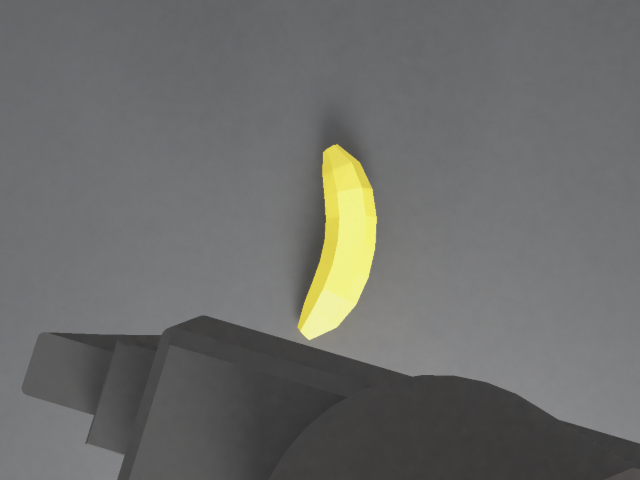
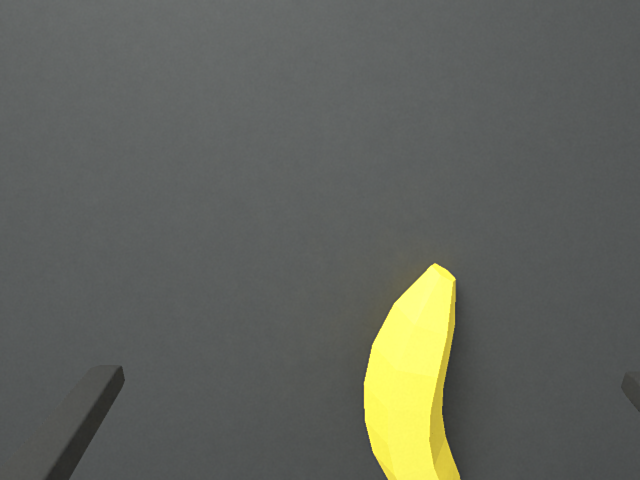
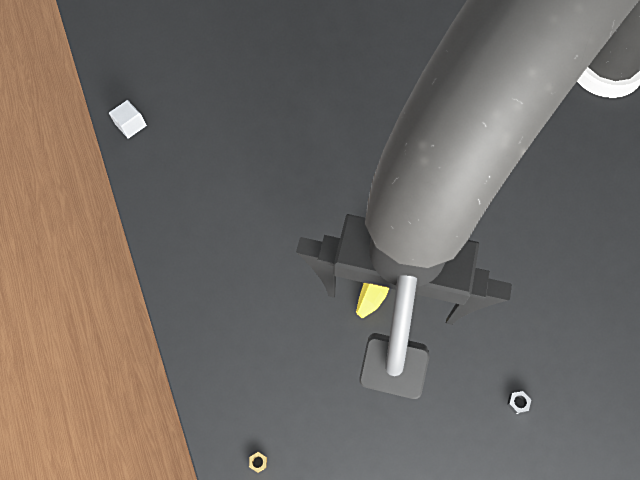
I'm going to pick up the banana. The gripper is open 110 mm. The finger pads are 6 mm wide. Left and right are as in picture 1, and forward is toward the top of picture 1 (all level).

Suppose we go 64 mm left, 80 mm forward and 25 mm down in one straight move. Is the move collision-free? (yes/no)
yes
